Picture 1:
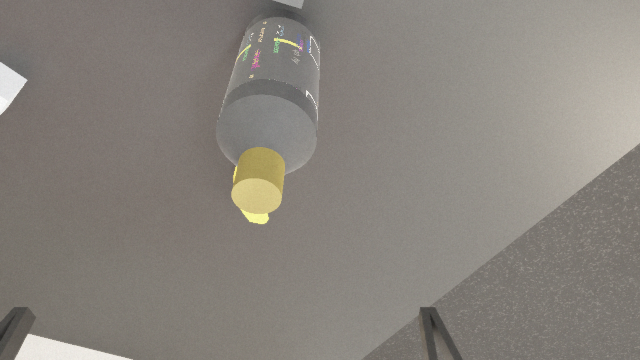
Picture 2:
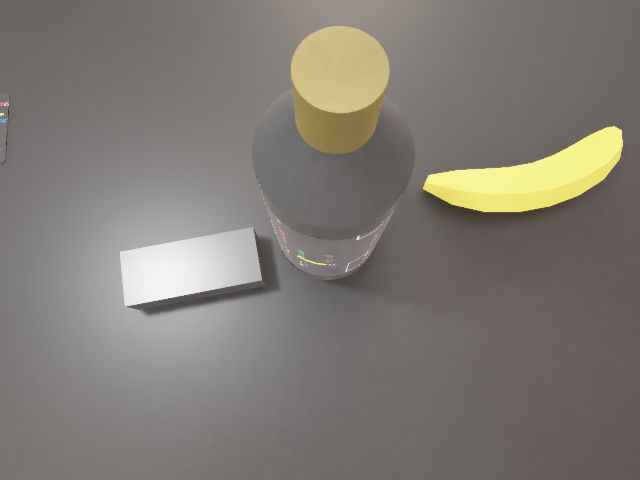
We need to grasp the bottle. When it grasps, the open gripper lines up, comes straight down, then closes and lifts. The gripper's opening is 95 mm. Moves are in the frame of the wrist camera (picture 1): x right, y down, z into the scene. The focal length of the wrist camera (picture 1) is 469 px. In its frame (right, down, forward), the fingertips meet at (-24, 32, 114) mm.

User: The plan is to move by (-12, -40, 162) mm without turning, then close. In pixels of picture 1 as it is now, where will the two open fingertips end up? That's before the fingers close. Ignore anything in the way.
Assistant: (180, 168) and (340, 166)

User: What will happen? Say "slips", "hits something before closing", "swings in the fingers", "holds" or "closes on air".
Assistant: holds

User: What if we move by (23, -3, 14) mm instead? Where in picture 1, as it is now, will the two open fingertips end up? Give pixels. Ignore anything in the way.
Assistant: (148, 285) and (494, 284)

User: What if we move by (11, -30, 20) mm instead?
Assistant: (114, 189) and (443, 187)
